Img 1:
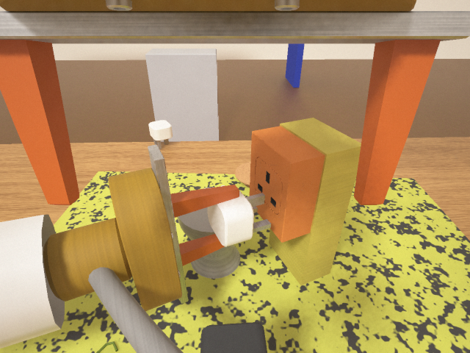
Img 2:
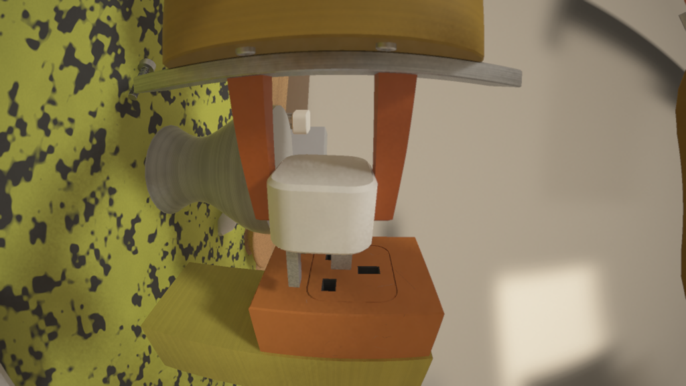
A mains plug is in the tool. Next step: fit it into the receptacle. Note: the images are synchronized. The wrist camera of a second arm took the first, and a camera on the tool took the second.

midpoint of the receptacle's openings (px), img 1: (267, 185)
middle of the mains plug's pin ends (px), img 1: (263, 205)
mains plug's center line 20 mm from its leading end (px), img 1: (240, 211)
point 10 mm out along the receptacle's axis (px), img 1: (256, 188)
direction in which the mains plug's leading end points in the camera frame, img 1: [0.91, -0.20, 0.37]
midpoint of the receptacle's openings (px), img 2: (352, 269)
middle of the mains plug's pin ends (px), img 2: (322, 266)
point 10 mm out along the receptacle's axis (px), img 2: (352, 251)
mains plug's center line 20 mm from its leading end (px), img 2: (322, 223)
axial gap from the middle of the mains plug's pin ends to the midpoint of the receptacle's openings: 7.9 mm
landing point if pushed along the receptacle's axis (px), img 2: (322, 281)
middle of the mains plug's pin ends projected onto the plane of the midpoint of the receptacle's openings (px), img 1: (271, 203)
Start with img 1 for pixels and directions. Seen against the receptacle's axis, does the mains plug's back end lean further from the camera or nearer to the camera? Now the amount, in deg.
1 degree nearer
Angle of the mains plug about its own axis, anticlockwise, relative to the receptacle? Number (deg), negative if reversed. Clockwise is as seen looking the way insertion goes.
2
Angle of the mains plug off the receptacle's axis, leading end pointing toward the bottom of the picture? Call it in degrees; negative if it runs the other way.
1
